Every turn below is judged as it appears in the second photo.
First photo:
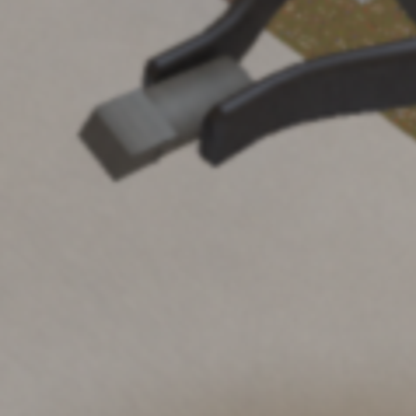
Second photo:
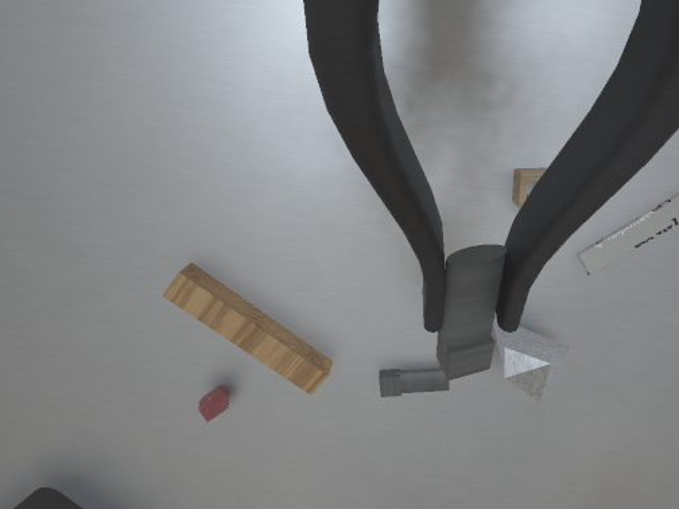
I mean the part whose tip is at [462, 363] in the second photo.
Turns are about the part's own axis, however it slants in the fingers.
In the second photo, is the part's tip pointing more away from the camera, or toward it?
away
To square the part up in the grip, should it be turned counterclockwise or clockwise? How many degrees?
19° clockwise
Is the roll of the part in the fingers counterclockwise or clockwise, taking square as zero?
counterclockwise
